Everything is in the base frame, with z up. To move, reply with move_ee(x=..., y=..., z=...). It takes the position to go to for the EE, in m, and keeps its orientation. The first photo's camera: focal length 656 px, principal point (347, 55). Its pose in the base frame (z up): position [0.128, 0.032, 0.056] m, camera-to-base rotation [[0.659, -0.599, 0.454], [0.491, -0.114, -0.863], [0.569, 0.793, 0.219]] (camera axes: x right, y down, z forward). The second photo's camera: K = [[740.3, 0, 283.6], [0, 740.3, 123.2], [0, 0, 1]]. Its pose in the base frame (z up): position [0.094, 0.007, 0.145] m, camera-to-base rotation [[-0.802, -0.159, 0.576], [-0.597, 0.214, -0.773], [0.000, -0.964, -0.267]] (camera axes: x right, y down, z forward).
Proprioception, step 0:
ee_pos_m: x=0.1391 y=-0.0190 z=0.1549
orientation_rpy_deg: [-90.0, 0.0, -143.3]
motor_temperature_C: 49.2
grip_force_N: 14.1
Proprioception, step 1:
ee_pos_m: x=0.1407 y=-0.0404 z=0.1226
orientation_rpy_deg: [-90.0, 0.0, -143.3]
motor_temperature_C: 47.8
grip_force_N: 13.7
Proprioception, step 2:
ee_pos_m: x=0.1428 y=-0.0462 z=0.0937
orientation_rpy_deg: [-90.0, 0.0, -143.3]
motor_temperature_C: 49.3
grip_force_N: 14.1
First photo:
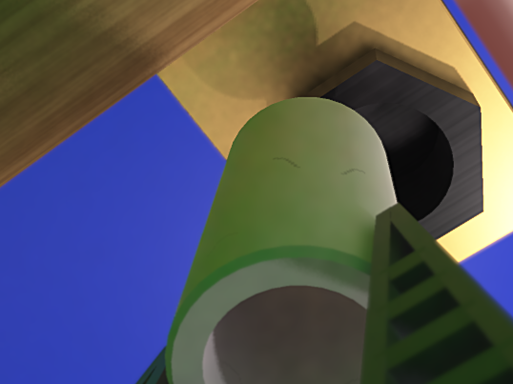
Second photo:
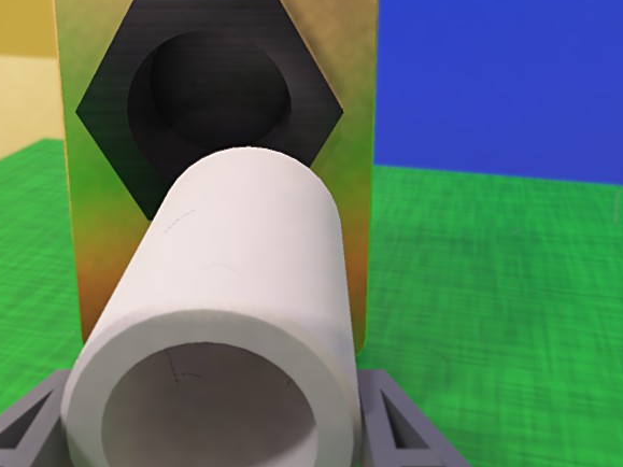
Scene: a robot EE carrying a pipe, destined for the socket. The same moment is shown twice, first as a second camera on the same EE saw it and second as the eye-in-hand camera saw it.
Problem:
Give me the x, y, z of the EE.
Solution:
x=0.1428 y=-0.0462 z=0.0937

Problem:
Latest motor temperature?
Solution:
49.3 C

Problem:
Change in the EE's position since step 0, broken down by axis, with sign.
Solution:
x=0.0037 y=-0.0272 z=-0.0612
